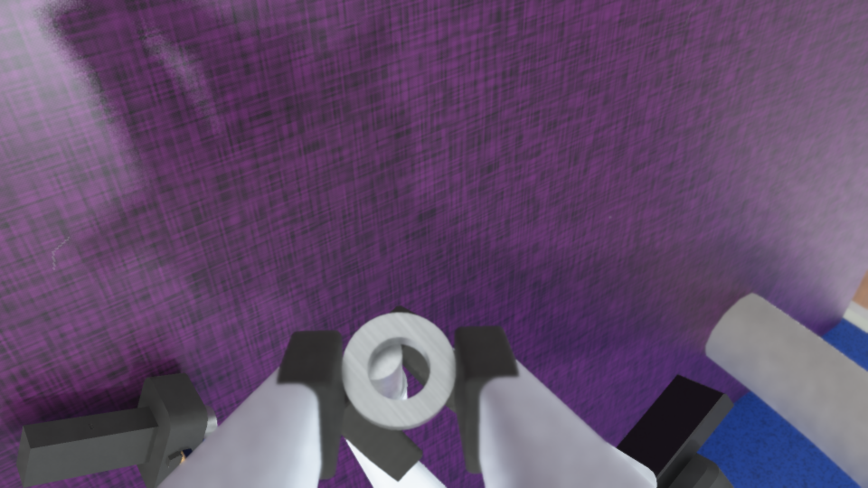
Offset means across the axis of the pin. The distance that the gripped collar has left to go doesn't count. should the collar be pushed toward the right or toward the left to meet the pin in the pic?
toward the left

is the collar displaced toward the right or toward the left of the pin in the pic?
toward the right

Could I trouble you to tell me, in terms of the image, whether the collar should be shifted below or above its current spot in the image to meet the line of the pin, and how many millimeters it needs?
Above, 5 mm

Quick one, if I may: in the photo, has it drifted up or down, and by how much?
Down, 5 mm
